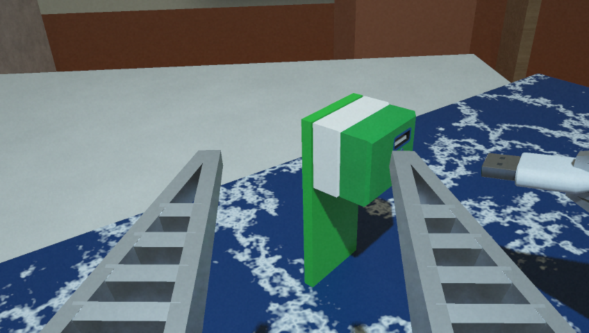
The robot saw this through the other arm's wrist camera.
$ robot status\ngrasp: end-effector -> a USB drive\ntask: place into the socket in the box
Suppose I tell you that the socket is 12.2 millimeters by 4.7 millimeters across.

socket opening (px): x=402, y=139
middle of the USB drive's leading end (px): x=484, y=164
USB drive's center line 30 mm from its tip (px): x=574, y=175
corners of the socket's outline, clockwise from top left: x=395, y=139, x=410, y=129, x=409, y=139, x=394, y=149
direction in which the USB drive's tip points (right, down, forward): [-0.86, -0.13, 0.50]
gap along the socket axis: 35.3 mm
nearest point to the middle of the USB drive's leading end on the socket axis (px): x=484, y=164
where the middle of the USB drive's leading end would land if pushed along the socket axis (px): x=402, y=139
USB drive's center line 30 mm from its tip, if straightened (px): x=570, y=190
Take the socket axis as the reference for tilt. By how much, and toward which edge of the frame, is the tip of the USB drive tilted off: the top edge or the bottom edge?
11° toward the bottom edge
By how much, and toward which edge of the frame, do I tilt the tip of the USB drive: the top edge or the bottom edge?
11° toward the top edge
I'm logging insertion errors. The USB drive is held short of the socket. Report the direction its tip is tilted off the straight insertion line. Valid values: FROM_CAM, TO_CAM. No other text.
TO_CAM
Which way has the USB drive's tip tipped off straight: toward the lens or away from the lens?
Toward the lens, by 6°.
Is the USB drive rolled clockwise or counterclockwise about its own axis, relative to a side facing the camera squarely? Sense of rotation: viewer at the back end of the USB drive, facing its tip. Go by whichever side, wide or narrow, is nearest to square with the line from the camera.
counterclockwise
